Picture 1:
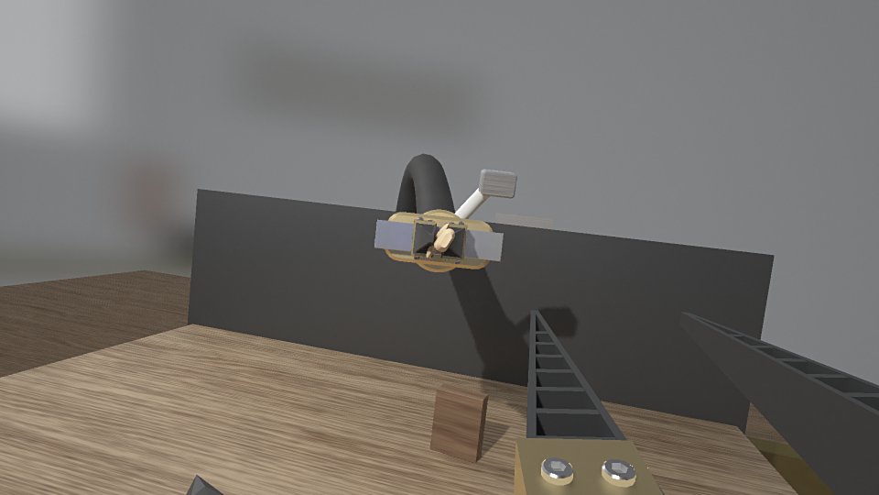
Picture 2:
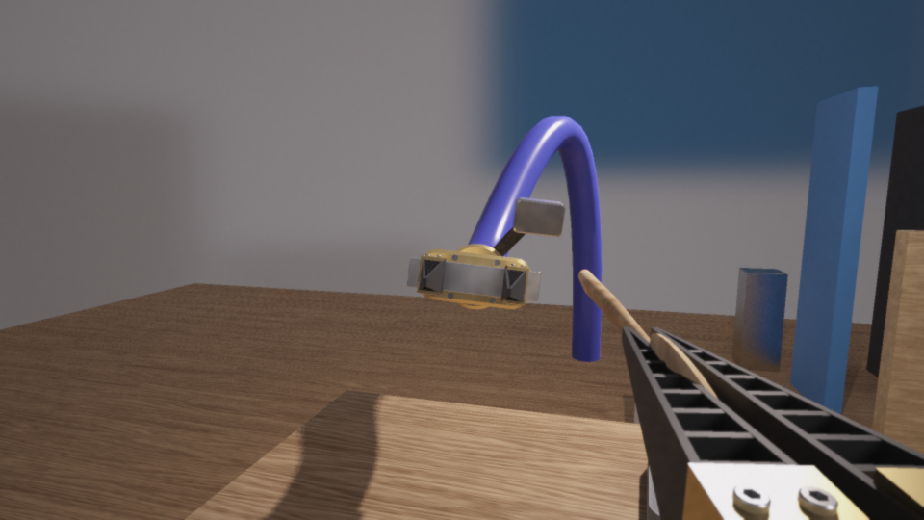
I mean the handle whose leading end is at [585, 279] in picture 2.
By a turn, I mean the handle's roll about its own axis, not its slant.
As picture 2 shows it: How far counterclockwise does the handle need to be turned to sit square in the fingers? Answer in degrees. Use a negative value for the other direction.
-26
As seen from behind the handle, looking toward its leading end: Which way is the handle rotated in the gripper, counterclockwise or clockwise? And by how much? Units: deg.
Counterclockwise, 26°
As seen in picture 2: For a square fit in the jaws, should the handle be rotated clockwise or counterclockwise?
Clockwise
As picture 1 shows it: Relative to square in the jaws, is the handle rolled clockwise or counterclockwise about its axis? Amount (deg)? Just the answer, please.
Clockwise, 26°
